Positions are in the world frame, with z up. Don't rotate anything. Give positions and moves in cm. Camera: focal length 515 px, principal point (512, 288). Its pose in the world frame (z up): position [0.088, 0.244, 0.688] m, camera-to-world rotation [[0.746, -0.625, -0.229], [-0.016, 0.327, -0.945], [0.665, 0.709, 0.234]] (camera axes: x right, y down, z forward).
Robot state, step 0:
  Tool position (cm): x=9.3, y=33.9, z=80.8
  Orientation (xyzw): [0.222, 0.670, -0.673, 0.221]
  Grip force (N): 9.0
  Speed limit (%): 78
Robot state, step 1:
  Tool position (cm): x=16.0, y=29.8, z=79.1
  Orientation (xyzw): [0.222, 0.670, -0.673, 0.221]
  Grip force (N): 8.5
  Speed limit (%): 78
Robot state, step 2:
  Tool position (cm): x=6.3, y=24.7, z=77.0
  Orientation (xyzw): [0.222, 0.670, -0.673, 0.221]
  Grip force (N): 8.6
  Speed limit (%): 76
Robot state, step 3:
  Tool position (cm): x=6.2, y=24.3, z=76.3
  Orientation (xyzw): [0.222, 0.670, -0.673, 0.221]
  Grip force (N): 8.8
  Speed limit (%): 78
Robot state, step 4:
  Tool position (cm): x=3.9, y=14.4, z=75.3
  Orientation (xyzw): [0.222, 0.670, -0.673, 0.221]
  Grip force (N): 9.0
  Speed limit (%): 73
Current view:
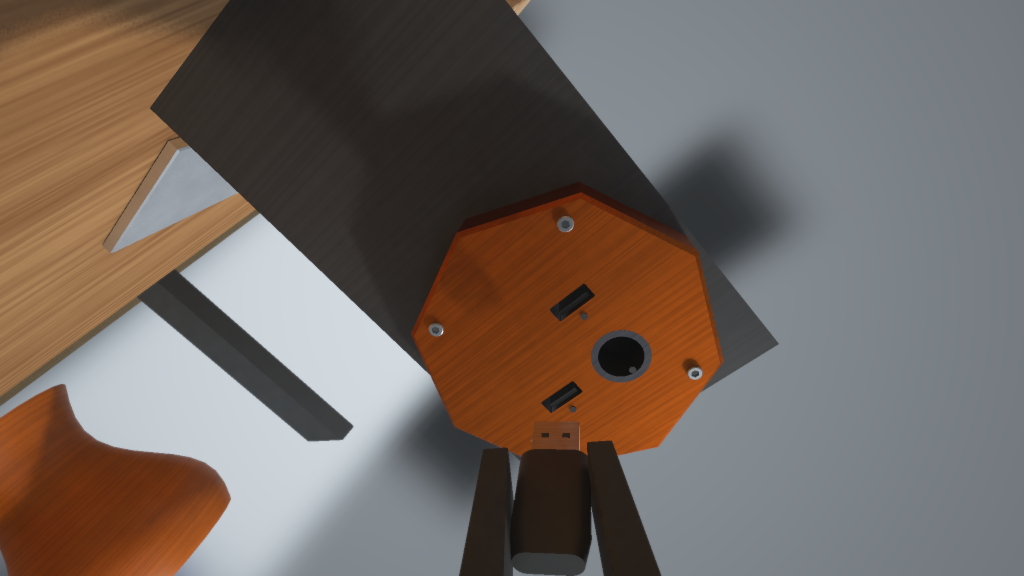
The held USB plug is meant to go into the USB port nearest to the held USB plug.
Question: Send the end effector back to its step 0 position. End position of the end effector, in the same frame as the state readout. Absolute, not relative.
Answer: x=9.3, y=33.9, z=80.8

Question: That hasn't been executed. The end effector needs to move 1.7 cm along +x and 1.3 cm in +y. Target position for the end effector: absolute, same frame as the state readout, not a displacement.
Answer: x=5.6, y=15.7, z=75.3
